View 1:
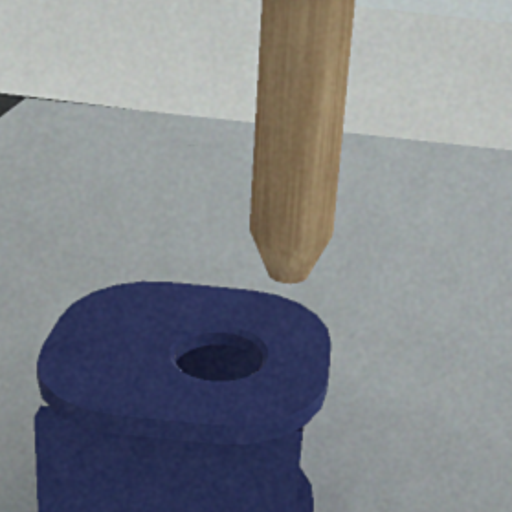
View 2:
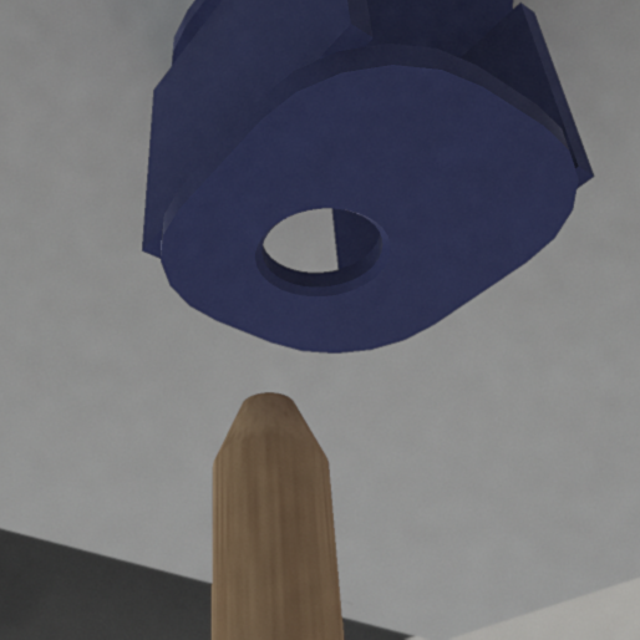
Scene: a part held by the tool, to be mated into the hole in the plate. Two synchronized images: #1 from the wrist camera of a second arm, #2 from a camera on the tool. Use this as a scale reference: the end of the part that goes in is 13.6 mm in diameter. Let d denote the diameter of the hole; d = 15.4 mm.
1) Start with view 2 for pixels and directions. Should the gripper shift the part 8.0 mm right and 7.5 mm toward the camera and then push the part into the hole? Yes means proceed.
Yes. It's already straight, so go ahead.
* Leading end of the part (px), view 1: x=288, y=273
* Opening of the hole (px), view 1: x=219, y=352
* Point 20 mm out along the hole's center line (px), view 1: x=224, y=250
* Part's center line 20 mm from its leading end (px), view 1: x=296, y=162
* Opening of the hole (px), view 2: x=322, y=255
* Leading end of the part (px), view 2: x=268, y=406
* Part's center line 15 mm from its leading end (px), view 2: x=272, y=521
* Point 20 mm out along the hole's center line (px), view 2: x=334, y=389
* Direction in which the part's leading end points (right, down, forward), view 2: [0.01, -0.79, 0.61]
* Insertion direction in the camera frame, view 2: [0.01, -0.79, 0.61]
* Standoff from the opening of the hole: 17.4 mm
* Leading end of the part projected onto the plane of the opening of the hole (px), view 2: x=264, y=295
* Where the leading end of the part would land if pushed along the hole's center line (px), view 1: x=280, y=362
